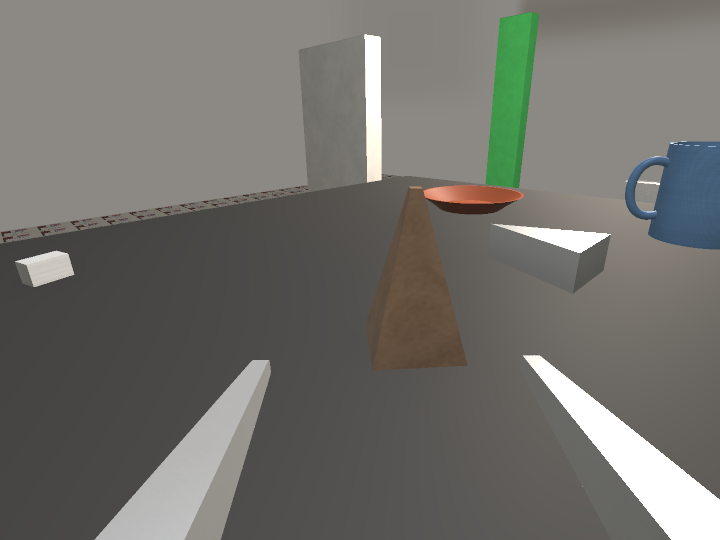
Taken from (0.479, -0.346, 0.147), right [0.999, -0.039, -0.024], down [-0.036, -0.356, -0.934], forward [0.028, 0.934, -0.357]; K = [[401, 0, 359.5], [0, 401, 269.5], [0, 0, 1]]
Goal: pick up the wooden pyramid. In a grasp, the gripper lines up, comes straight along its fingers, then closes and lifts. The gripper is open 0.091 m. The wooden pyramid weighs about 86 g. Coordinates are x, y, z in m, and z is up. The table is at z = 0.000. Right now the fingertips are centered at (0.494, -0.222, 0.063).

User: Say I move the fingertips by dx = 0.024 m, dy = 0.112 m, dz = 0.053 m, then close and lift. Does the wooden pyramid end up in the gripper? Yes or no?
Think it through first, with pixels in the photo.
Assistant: Open fingertips: (335, 174) and (492, 170)
Their height above the table: 0.116 m
Way in: clear.
Between the pads: nothing. They close 0.007 m to the side of it.
Answer: No
